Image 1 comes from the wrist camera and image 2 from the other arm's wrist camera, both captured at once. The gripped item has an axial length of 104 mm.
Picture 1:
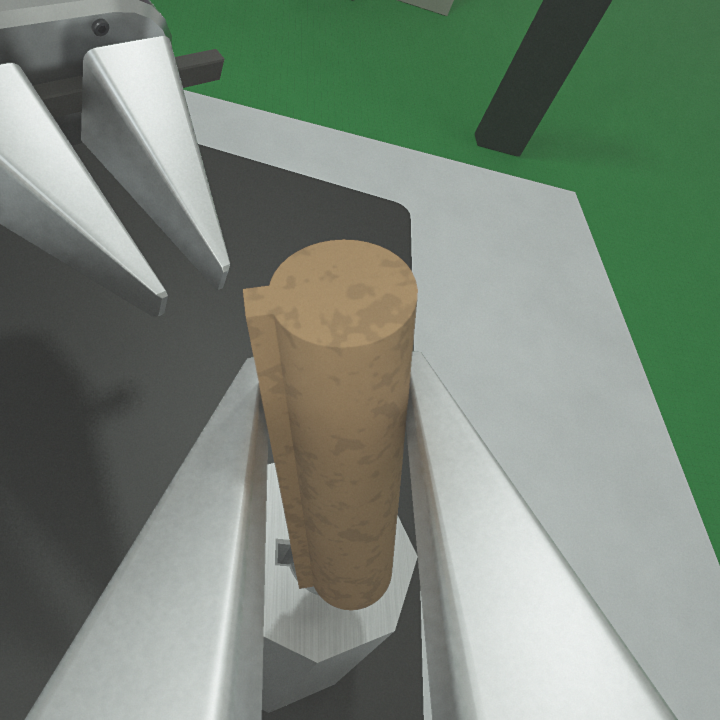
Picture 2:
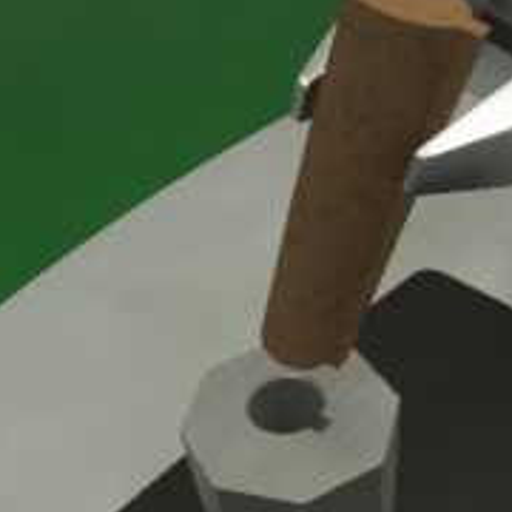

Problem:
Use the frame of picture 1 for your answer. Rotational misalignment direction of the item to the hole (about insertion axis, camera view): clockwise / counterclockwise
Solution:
counterclockwise

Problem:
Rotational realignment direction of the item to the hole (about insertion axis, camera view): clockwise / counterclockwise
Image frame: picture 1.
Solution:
clockwise

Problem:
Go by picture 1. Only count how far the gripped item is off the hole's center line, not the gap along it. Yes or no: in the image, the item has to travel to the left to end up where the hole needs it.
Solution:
Yes

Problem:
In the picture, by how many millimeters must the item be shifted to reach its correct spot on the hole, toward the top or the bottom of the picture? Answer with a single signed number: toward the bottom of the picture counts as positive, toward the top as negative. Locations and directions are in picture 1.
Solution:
-10 mm

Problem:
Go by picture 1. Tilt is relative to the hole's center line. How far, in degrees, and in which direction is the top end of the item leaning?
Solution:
18° to the left

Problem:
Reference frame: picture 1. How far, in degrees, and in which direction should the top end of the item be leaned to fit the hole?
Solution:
18° to the right

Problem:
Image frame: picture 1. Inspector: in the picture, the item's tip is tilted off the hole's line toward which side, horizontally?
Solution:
Right
